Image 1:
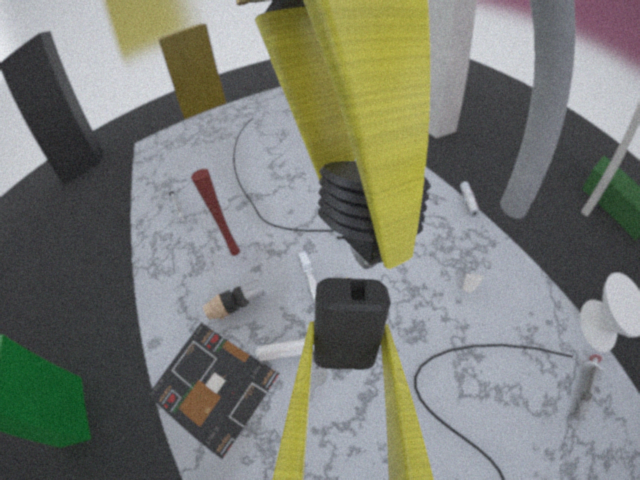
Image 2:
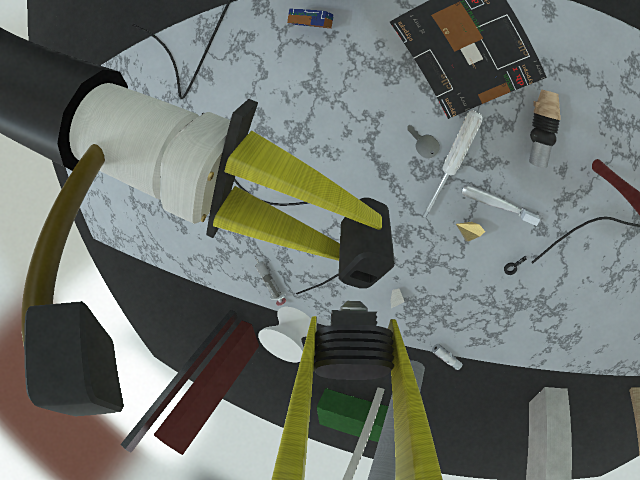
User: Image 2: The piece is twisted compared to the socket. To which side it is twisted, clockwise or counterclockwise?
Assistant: Counterclockwise

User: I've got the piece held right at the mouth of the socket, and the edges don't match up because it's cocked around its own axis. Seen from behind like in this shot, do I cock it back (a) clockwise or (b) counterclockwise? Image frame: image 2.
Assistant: a

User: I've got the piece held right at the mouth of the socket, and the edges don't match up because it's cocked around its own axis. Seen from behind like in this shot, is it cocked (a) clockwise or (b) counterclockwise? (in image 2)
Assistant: b

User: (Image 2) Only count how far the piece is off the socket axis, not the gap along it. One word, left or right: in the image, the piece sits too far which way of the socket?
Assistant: left

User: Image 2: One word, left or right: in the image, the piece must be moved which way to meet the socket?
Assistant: right

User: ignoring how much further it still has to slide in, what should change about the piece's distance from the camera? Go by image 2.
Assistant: make it farther

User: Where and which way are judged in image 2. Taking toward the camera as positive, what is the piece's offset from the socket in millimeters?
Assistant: 4.1 mm
